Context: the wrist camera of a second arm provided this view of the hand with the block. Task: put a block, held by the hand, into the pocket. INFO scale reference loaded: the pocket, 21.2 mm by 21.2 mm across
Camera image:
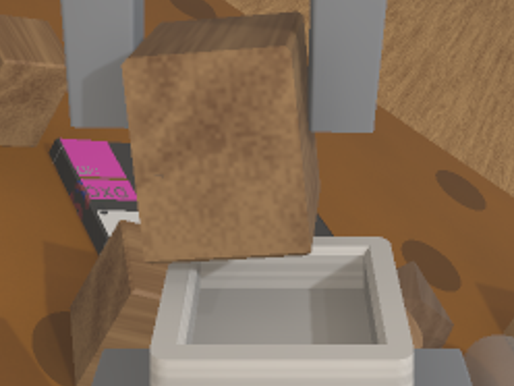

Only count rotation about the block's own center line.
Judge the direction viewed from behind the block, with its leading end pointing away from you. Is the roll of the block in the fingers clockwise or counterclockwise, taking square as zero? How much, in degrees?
Clockwise, 5 deg

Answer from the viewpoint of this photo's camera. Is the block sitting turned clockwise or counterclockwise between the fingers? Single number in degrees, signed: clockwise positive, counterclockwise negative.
5

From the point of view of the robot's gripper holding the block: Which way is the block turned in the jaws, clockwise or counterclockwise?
Clockwise

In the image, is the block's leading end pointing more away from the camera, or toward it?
Away
